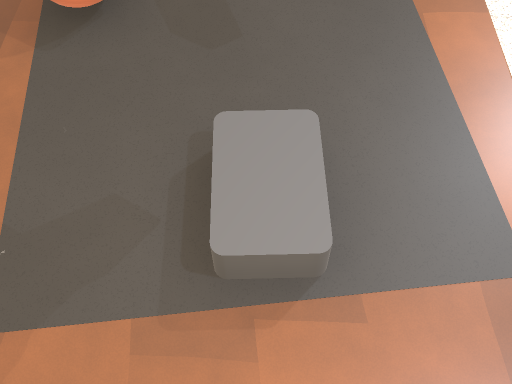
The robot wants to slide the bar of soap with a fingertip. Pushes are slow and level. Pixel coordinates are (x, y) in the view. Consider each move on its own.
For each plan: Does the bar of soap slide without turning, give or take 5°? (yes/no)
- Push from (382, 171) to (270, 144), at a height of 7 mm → no
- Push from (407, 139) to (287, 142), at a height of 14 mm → no
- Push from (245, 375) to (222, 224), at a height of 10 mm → no
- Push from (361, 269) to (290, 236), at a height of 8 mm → no
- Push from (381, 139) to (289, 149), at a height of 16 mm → no
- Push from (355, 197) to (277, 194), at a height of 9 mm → yes
